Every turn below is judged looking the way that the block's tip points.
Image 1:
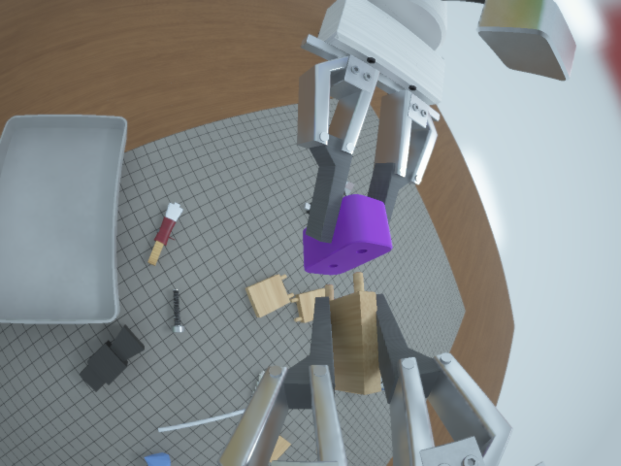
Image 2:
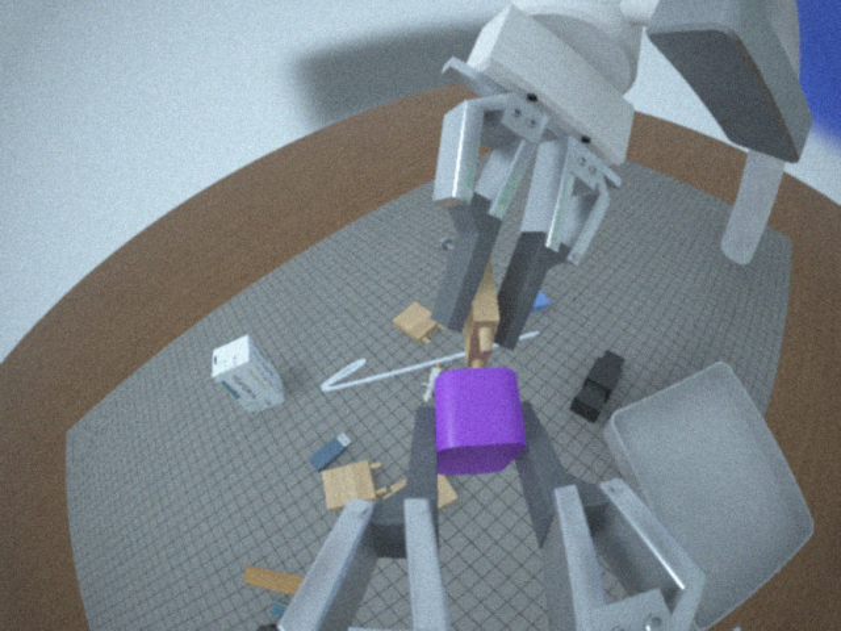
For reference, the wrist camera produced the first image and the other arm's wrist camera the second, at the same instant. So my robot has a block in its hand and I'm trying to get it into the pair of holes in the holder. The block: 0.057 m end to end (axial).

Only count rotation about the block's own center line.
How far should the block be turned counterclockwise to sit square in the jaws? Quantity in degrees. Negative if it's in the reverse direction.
31
